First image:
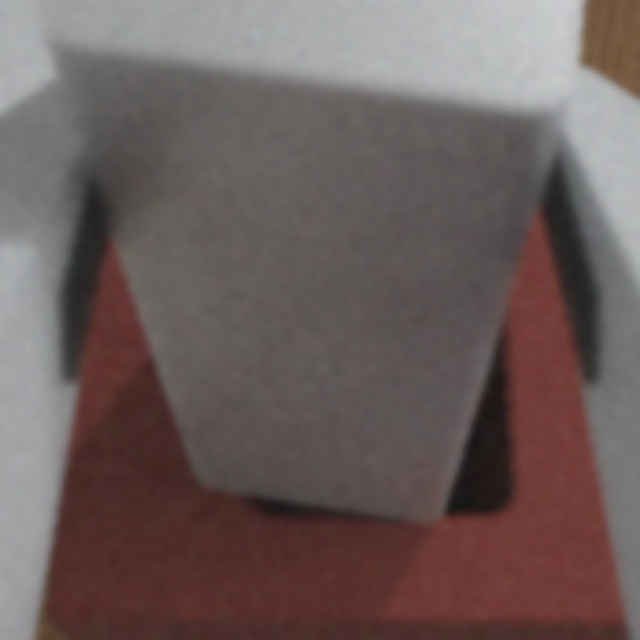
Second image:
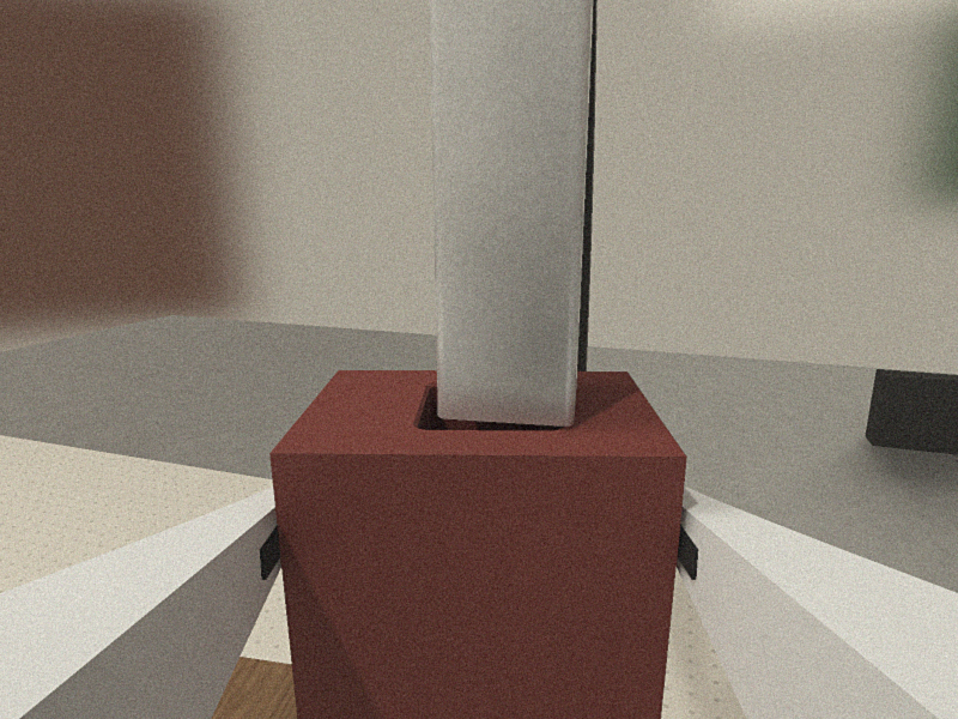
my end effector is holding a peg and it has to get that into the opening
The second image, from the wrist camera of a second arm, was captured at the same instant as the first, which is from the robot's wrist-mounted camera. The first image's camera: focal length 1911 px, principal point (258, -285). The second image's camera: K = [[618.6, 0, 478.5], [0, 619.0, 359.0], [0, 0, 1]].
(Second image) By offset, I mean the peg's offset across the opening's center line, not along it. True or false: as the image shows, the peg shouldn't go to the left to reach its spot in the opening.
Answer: False
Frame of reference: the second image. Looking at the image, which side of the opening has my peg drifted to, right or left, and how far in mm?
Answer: Right, 4.1 mm
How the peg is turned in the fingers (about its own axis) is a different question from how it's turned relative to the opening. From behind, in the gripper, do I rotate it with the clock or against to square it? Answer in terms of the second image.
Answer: against
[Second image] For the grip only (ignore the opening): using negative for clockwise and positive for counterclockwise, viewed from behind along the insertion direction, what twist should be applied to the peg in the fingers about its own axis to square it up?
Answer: 8°
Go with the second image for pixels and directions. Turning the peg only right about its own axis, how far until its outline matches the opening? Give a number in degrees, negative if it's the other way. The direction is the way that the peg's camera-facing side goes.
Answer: +8
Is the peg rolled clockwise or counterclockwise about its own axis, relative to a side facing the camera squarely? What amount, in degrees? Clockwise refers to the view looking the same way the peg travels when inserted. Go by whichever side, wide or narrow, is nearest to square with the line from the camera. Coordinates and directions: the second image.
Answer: clockwise, 7 deg
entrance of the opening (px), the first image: (377, 376)
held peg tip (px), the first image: (333, 374)
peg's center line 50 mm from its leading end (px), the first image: (333, 211)
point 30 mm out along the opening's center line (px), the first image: (385, 290)
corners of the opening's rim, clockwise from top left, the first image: (251, 247), (499, 247), (514, 514), (247, 513)
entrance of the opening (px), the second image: (489, 403)
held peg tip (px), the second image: (511, 399)
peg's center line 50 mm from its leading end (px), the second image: (515, 97)
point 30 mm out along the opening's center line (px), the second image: (489, 233)
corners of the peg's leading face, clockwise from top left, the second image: (462, 377), (576, 383), (573, 426), (435, 418)
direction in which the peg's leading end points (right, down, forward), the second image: [0.00, 0.96, 0.28]
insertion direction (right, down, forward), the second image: [0.00, 0.96, 0.28]
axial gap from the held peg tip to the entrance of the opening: 0.8 mm
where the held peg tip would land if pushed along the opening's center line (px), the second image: (511, 403)
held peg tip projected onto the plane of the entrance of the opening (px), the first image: (333, 376)
